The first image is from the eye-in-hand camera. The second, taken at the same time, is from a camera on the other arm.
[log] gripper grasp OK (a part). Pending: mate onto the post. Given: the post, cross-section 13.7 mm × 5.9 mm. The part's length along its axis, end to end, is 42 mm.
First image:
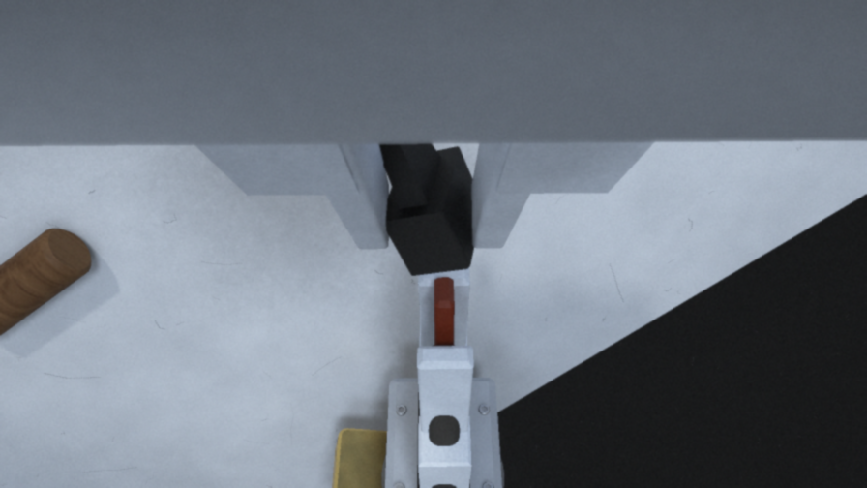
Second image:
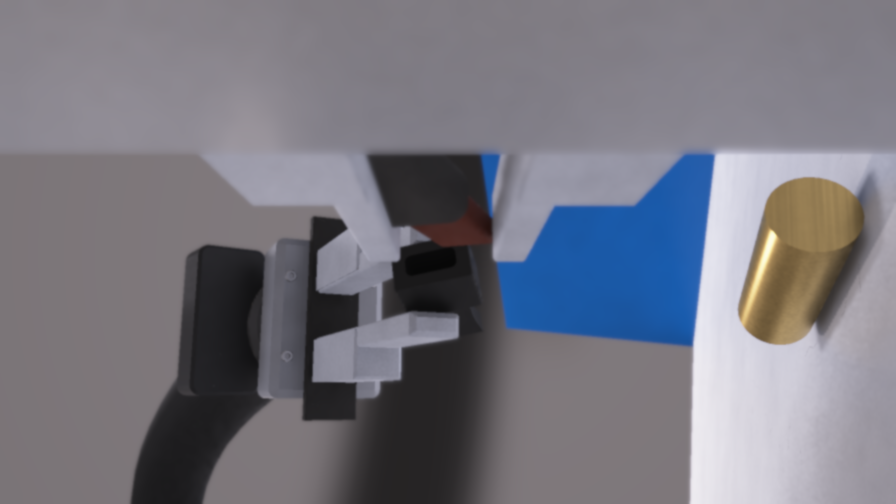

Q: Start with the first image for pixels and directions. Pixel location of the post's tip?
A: (444, 288)
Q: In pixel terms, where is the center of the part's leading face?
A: (448, 238)
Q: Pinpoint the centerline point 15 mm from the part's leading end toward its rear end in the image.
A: (425, 190)
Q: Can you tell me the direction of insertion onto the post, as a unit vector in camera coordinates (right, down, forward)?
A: [0.00, 0.81, 0.58]
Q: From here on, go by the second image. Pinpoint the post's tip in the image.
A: (468, 233)
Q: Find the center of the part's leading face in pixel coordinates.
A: (430, 261)
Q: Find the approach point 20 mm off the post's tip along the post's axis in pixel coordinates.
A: (490, 250)
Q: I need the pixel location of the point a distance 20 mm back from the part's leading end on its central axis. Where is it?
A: (444, 295)
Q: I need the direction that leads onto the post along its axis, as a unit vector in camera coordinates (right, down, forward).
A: [-0.31, -0.19, -0.93]
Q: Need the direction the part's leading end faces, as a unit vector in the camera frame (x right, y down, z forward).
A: [-0.20, -0.53, -0.83]
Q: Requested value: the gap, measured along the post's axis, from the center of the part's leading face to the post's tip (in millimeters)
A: 32.2 mm
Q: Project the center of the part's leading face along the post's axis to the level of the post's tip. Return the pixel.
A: (384, 237)
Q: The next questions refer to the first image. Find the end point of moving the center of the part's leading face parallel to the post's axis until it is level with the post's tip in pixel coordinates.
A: (447, 338)
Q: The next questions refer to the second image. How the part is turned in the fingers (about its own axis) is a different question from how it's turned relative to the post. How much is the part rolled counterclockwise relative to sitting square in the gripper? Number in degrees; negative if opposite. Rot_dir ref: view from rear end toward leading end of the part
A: -12
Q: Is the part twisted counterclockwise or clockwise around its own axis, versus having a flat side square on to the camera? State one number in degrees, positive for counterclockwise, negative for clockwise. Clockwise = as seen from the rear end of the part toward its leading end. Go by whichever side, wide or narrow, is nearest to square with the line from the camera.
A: 13
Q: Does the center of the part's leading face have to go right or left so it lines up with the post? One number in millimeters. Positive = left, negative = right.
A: -20.8
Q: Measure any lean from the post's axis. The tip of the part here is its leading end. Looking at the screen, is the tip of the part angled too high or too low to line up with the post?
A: Too high
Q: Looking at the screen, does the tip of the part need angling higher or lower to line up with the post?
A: Lower
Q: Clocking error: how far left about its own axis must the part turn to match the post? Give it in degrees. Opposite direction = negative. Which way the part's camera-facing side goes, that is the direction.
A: 13
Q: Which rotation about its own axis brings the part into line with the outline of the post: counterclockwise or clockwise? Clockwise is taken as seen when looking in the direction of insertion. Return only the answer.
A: Counterclockwise
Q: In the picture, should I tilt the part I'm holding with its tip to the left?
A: Yes
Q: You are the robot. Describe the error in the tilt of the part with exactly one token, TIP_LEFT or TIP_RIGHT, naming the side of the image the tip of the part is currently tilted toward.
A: TIP_RIGHT
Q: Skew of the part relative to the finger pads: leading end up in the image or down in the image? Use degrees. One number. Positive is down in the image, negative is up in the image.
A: -21
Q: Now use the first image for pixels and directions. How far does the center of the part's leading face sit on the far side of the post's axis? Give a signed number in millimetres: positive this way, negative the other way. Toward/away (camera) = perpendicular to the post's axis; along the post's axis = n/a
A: -20.8
